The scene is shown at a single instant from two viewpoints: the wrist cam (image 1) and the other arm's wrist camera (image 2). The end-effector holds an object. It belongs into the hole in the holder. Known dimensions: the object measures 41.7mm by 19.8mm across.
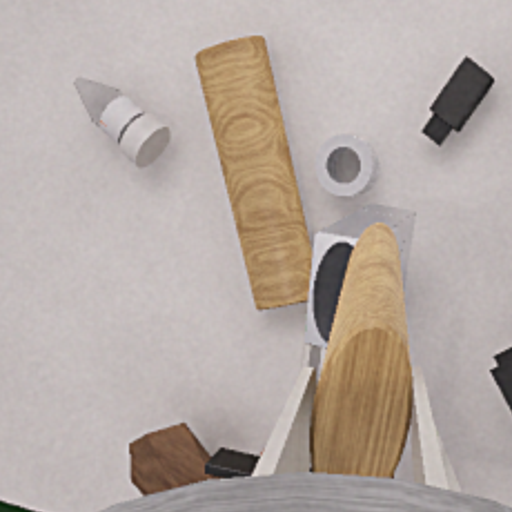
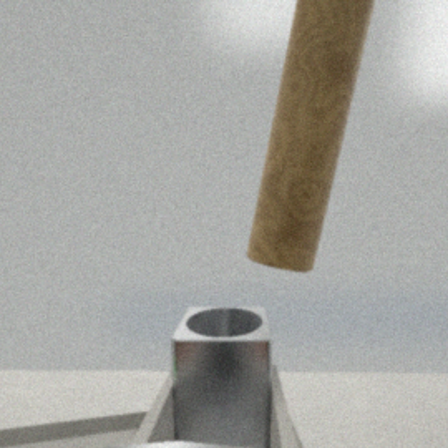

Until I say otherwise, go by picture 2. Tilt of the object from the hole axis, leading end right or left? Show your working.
Leading end at (278, 265)
50 mm back along its center line: (319, 76)
If it were straight, that would be at (283, 70)
The difference has a component of 36.6 px right
At about 3.79 px/mm, that's 36.6 / 3.79 = 9.7 mm
Its tail end leans asin(9.7 / 50) = 11° that way, so its leading end points left
Answer: Left
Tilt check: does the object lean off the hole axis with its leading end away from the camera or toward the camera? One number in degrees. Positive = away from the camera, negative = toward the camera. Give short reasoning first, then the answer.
If it were straight, the object would be seen about 85° from end-on
It's seen about 87° from end-on
Its tail end leans 87 - 85 = 2° away from the camera, so its leading end points toward the camera
Answer: -2
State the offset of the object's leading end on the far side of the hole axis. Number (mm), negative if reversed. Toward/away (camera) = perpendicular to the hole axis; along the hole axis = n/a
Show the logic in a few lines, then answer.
Picture 2: leading end at (278, 265), hole at (224, 320)
Picture 1: leading end at (372, 278), hole at (338, 294)
Let g be the gap along the axis, d the offset away from picture 2's camera, and s the offset to the right in picture 2
s ≈ 15.3 mm
In picture 2 it looks 16.0 mm out along the axis: 0.98 g + 0.19 d - 0.01 s = 16.0
In picture 1 it looks -13.7 mm out along the axis: 0.34 g - 0.73 d - 0.6 s = -13.7
Solving: g = 14.0 mm, d = 12.7 mm
Answer: 12.7
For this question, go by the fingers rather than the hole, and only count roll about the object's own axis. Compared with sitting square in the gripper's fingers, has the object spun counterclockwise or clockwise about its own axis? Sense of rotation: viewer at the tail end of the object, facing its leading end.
Clockwise
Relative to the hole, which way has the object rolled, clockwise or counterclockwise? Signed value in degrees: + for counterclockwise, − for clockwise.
-2
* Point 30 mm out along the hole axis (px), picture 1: (317, 313)
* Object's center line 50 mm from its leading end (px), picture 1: (369, 310)
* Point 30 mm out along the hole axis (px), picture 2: (223, 207)
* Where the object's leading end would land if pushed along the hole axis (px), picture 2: (277, 312)
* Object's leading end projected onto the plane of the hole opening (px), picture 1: (379, 271)
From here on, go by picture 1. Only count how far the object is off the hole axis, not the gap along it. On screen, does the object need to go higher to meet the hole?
No
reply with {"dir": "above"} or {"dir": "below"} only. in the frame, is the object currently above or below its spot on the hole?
{"dir": "above"}
